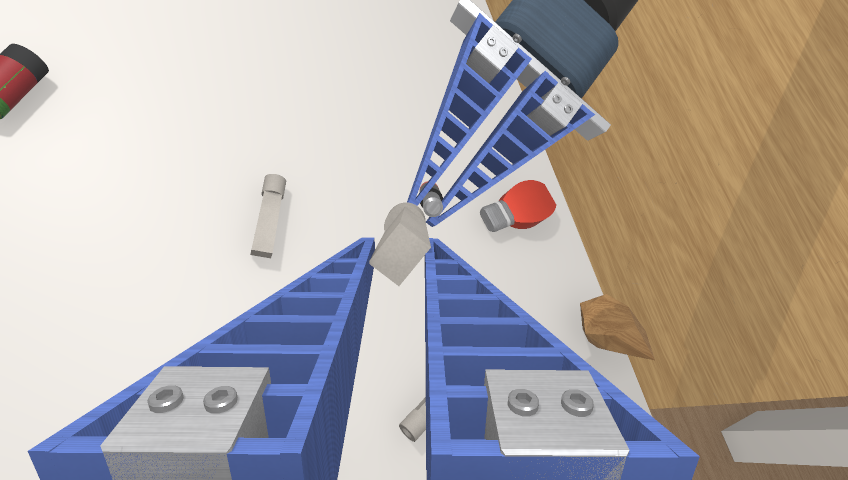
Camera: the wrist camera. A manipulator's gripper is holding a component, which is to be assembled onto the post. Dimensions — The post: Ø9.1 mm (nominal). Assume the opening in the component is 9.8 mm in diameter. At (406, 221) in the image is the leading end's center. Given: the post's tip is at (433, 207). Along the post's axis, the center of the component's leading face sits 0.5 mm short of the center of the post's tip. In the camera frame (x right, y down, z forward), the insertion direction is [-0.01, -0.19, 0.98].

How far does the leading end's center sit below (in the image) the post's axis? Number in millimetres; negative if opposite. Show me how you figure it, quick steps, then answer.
Leading end at (406, 221), post at (433, 207)
Gap along the axis ≈ 0.5 mm
Pushed straight on, it lands at (406, 221)
Its miss has a component of 13.8 px toward the bottom of the picture
Scale that way ≈ 2.19 px/mm
Offset = 13.8 / 2.19 = 6.3 mm
So: 6.3
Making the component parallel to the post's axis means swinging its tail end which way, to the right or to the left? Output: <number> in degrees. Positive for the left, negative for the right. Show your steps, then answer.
Leading end at (406, 221)
50 mm back along its center line: (401, 243)
If it were straight, that would be at (401, 243)
The difference has a component of 0.0 px to the right
At about 2.89 px/mm, that's 0.0 / 2.89 = 0.0 mm
Its tail end leans asin(0.0 / 50) = 0° that way
So: 0
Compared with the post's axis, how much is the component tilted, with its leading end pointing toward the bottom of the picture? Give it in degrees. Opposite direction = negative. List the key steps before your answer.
Leading end at (406, 221)
50 mm back along its center line: (401, 243)
If it were straight, that would be at (401, 243)
The difference has a component of 0.0 px toward the bottom of the picture
At about 2.84 px/mm, that's 0.0 / 2.84 = 0.0 mm
Its tail end leans asin(0.0 / 50) = 0° that way
So: 0
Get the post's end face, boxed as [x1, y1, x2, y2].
[426, 200, 440, 214]
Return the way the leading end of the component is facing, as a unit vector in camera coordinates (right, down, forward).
[-0.01, -0.19, 0.98]
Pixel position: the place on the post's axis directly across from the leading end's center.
(433, 207)
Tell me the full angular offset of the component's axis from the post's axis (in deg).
0
